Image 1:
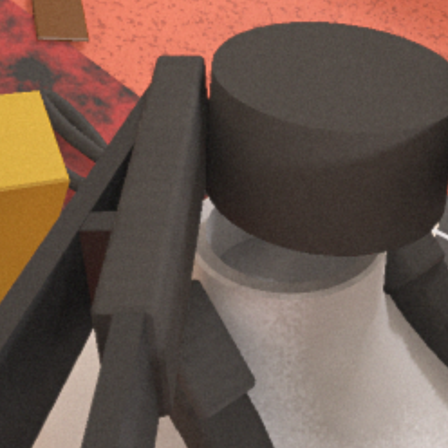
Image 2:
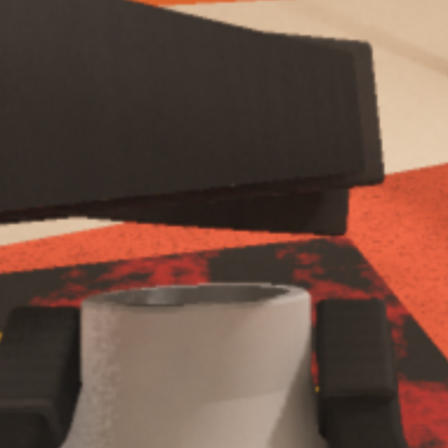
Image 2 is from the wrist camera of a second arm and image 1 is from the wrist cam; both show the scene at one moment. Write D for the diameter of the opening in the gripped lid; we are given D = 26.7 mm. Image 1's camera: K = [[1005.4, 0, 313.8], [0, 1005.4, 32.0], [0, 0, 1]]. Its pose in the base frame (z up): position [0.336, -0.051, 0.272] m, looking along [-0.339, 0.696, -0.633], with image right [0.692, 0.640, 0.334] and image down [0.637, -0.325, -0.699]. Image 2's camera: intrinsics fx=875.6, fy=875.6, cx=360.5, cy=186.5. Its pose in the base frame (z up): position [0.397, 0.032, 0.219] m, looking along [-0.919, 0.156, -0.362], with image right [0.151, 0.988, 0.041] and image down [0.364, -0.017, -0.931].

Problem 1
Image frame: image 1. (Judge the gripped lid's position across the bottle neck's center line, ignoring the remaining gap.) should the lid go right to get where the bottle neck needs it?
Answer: no

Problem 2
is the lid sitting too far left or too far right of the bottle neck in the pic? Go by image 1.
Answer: too far right

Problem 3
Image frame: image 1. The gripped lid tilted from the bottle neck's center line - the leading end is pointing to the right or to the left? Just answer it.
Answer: left

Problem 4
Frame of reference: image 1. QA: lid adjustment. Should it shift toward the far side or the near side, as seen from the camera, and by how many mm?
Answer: Far side, 1 mm

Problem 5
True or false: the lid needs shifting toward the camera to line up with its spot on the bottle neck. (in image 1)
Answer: False

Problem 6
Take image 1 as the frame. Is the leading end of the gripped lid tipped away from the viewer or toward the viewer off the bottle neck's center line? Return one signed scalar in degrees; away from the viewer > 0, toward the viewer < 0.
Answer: -4
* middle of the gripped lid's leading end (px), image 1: [324, 185]
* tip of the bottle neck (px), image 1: [287, 227]
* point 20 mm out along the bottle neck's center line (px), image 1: [292, 95]
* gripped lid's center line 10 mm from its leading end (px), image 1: [333, 114]
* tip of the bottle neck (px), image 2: [197, 293]
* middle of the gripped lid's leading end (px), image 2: [211, 225]
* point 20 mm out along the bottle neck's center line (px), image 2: [194, 121]
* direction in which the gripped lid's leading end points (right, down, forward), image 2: [-0.07, 1.00, -0.03]
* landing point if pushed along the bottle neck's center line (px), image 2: [212, 297]
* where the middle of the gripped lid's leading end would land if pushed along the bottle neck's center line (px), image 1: [322, 236]

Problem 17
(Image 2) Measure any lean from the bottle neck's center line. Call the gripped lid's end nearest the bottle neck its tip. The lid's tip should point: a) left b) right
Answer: b

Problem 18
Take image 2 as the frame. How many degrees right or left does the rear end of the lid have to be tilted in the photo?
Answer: 6° left.
